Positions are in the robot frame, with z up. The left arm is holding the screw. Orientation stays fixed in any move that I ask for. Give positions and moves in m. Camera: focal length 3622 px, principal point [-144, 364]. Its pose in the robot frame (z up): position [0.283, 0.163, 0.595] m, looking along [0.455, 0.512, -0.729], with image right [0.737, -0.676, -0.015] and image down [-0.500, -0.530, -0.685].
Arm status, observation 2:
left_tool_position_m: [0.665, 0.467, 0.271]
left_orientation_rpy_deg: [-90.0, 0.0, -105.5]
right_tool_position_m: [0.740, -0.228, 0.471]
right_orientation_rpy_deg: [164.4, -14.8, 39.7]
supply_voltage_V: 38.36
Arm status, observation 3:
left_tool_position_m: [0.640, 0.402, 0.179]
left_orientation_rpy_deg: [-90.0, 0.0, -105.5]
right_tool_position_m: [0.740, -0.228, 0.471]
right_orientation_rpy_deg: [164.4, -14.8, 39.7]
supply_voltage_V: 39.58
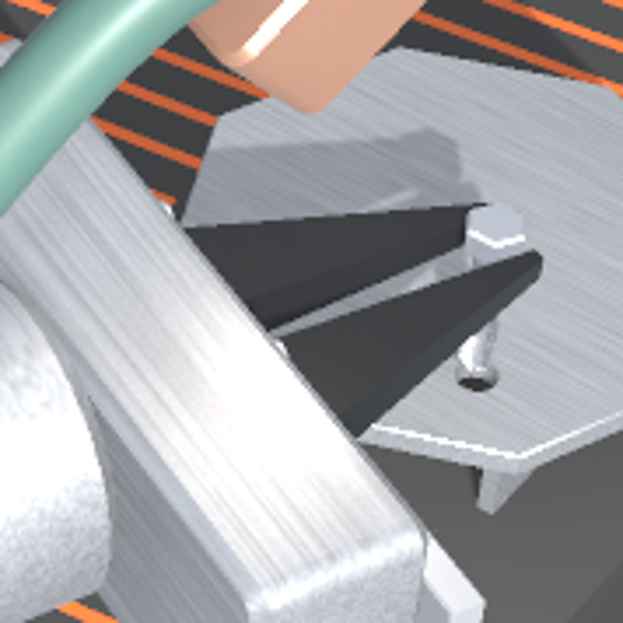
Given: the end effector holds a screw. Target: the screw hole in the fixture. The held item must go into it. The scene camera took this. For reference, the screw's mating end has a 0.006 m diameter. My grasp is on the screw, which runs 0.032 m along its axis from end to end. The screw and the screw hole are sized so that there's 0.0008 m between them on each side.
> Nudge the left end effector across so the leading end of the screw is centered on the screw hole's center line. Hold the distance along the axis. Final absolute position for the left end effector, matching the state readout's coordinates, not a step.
[0.640, 0.401, 0.179]
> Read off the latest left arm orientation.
[-90.0, 0.0, -105.5]
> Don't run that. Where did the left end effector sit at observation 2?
[0.665, 0.467, 0.271]
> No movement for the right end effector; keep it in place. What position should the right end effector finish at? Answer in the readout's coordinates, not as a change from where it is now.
[0.740, -0.228, 0.471]
